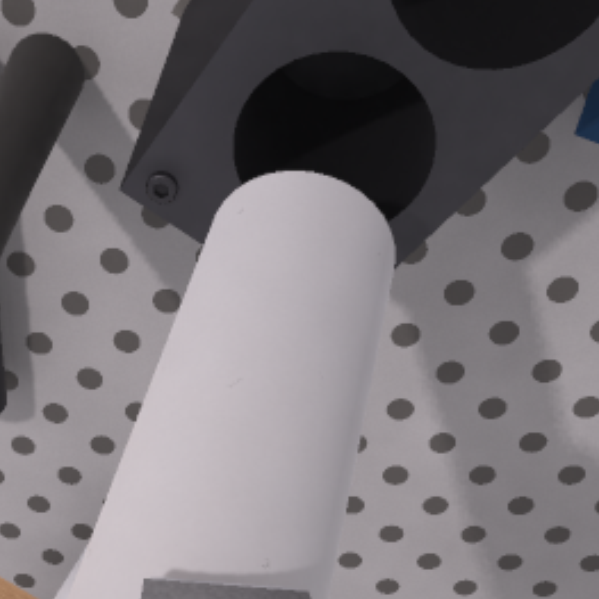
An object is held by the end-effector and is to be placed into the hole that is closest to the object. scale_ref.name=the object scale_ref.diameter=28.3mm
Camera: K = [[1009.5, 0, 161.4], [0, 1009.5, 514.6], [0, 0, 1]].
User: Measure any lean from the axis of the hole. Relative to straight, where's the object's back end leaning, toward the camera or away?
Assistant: It's leaning away from the camera.
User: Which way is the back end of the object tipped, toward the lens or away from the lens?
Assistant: Away from the lens
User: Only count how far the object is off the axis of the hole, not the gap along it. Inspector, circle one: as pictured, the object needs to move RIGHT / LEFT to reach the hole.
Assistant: Right
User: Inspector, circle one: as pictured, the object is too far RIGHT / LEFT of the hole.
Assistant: Left
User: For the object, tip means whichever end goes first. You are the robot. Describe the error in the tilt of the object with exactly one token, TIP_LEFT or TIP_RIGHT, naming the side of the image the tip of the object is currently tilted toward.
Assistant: TIP_RIGHT
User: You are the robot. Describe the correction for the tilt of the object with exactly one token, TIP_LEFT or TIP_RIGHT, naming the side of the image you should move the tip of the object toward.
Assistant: TIP_LEFT
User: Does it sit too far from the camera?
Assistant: Yes.
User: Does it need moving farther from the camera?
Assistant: No.
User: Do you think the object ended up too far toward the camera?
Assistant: No
